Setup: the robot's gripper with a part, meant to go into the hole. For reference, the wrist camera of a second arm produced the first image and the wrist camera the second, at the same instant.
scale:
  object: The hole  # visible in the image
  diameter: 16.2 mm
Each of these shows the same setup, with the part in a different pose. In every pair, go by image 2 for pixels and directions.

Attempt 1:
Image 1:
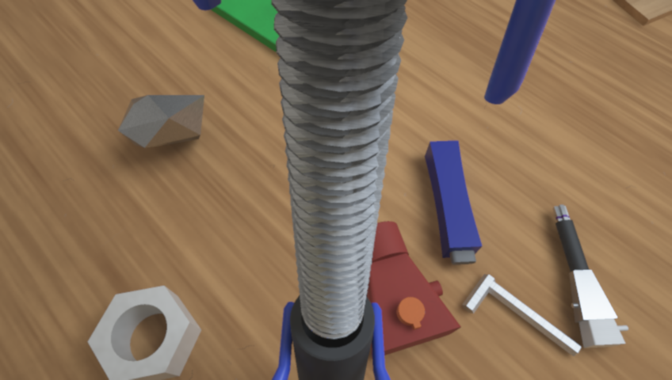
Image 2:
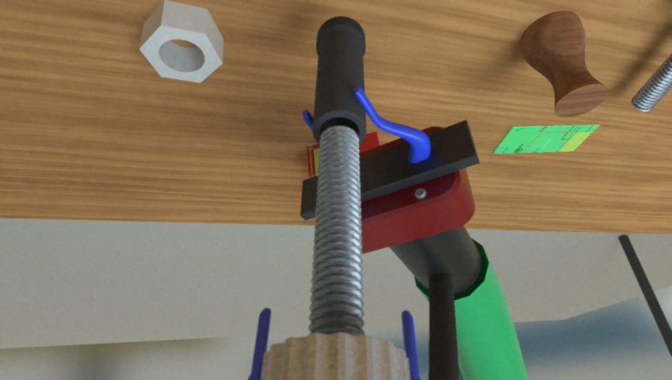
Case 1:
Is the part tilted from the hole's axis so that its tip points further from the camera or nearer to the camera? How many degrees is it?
0°
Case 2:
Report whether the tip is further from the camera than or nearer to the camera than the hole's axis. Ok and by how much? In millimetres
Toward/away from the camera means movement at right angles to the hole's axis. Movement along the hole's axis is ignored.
0.0 mm
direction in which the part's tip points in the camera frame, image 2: [0.02, -0.76, 0.65]

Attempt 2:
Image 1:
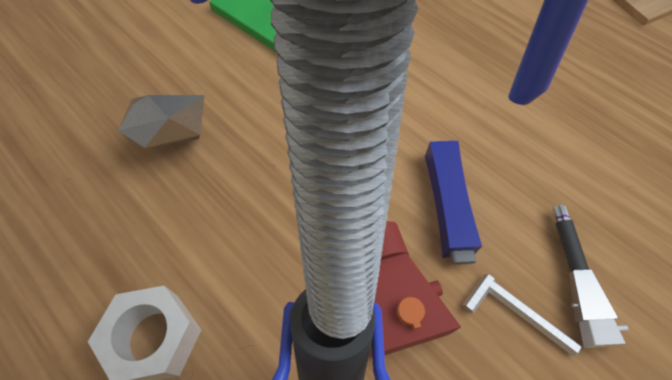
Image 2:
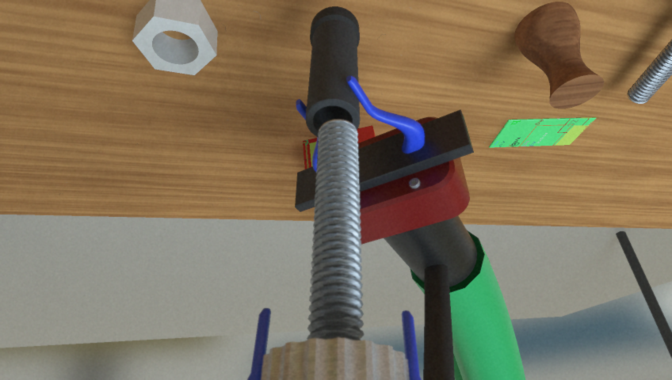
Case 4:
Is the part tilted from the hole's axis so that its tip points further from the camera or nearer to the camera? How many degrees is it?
3° nearer
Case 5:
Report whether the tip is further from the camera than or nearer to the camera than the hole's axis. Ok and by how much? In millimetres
0.3 mm nearer
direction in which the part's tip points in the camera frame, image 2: [0.01, -0.79, 0.61]

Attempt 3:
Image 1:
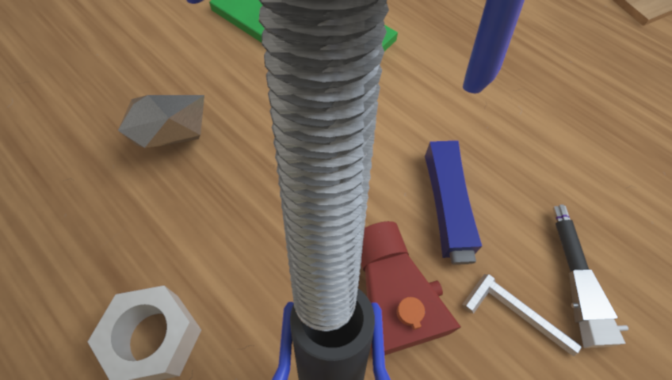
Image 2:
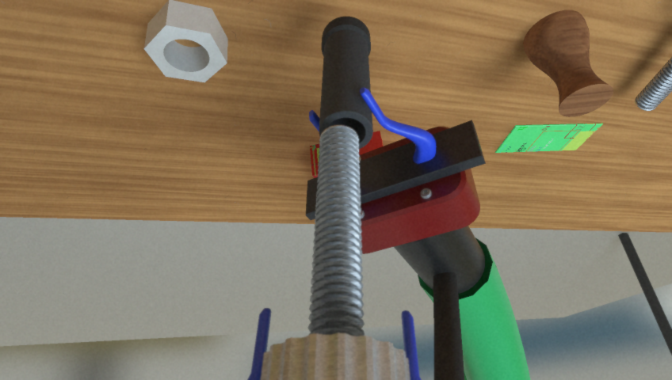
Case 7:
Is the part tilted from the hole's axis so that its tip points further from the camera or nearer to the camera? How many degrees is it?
0°
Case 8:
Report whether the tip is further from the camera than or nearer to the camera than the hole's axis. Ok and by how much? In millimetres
0.7 mm nearer
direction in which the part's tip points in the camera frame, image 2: [0.02, -0.76, 0.65]
